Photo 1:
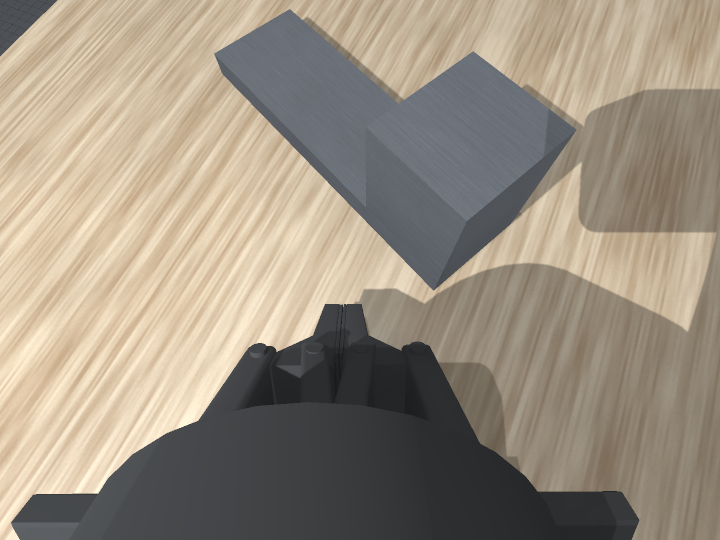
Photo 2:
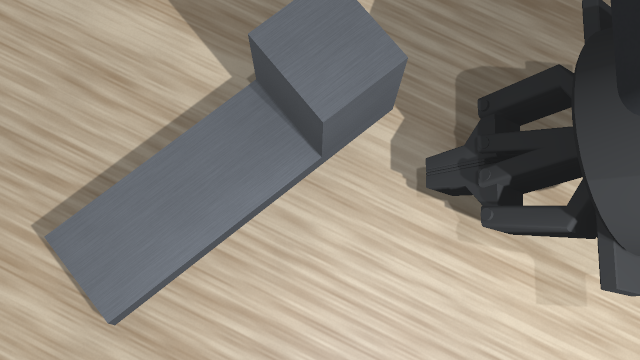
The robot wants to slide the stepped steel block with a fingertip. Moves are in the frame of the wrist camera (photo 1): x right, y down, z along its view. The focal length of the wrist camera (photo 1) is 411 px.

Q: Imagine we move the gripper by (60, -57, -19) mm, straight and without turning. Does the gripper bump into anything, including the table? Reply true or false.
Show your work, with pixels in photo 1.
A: Path of the gripper's tip: (344, 327) to (545, 144)
Height above the table: 14 mm to 51 mm
After 31 mm, a finger hits the stepped steel block at (454, 247).
Answer: true

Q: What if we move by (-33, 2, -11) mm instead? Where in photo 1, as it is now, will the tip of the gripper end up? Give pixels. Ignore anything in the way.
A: (236, 339)

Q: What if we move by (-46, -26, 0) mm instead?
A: (208, 251)

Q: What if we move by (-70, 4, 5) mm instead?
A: (145, 337)

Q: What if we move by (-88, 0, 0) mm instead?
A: (86, 327)

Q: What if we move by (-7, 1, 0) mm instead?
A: (323, 329)
